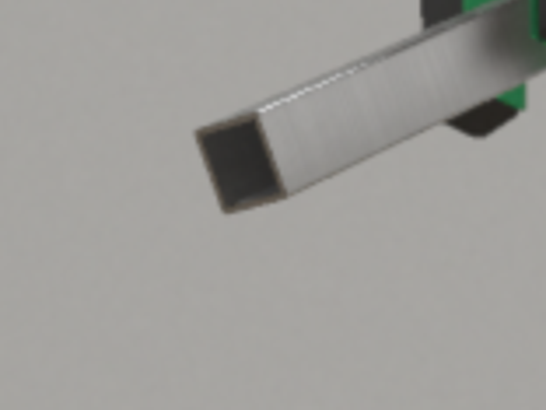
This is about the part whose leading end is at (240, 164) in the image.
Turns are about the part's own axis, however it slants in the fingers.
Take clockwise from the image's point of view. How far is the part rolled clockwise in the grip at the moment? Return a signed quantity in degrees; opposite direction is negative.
15
